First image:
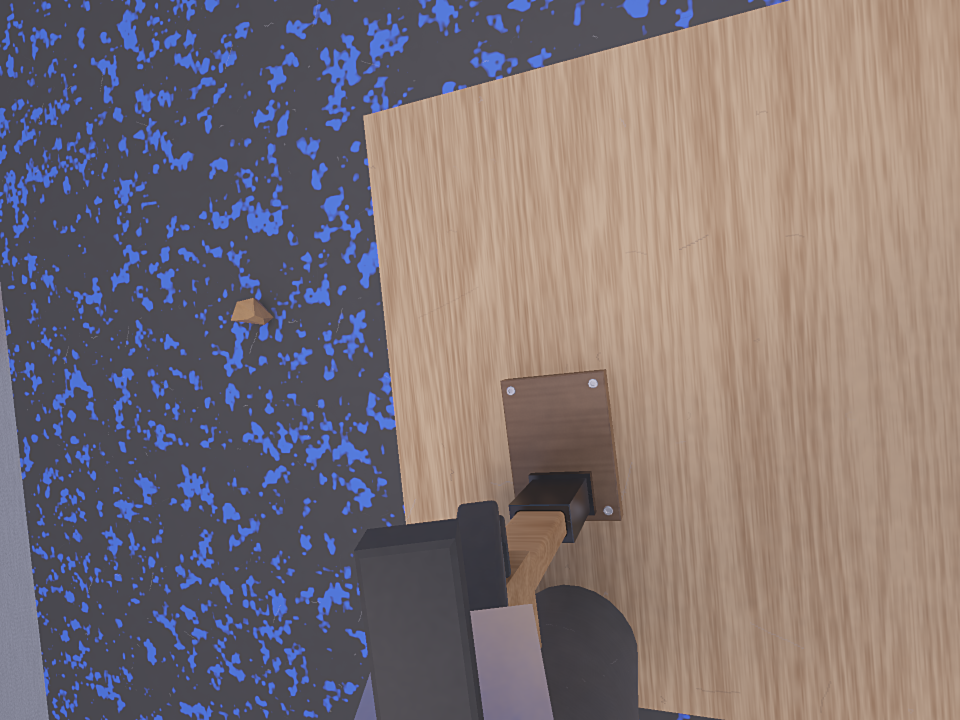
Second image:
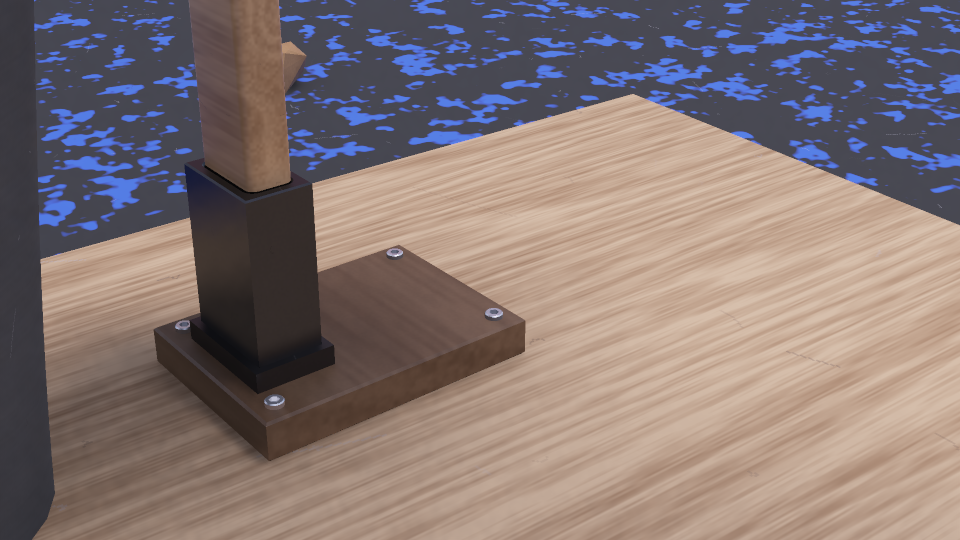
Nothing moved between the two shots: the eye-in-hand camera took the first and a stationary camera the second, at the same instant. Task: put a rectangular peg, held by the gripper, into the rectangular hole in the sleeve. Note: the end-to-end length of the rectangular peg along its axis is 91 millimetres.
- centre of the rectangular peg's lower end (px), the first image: [540, 524]
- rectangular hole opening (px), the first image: [540, 524]
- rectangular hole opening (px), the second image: [247, 172]
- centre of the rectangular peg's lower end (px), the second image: [247, 171]
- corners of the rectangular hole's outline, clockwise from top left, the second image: [200, 163], [244, 151], [295, 181], [249, 194]
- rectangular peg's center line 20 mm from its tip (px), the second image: [239, 83]
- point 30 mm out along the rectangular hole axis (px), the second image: [235, 37]
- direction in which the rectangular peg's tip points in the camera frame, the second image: [-0.01, 0.88, 0.47]
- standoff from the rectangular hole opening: 0.2 mm
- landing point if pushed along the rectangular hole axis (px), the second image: [247, 172]
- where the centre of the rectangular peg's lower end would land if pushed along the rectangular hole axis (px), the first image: [540, 524]
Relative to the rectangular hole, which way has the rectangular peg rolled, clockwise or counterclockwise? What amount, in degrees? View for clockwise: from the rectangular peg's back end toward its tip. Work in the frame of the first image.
0°
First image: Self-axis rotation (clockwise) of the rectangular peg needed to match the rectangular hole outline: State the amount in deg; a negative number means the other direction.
0
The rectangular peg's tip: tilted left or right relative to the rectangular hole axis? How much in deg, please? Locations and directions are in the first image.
0°
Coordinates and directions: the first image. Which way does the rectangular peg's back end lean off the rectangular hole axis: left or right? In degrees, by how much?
0°
